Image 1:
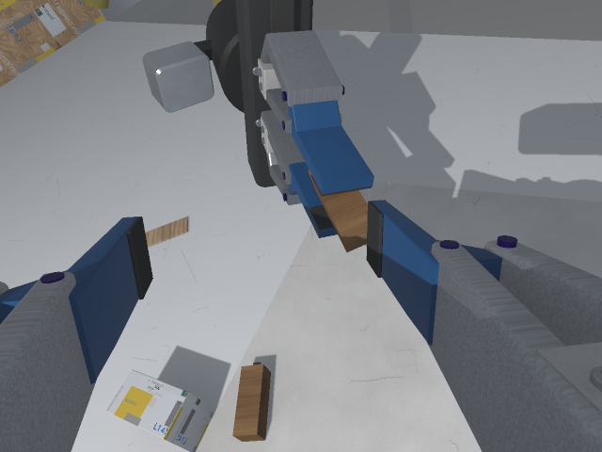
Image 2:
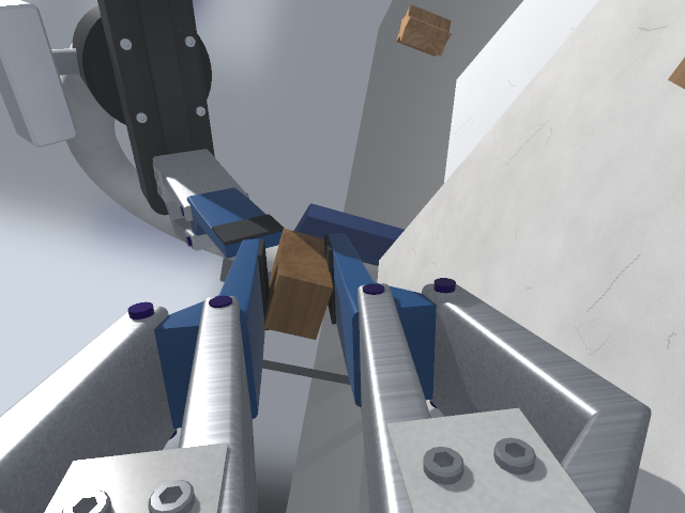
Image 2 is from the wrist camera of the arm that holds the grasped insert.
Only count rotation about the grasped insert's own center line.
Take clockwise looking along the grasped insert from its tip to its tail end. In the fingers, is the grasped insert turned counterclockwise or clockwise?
Counterclockwise
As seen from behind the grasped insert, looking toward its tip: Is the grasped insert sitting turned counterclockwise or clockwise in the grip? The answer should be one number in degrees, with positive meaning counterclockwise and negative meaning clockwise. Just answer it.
-20
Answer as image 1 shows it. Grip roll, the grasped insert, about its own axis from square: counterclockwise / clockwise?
Counterclockwise
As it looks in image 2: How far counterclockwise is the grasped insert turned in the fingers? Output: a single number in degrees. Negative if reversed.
-20
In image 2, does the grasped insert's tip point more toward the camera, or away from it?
Away
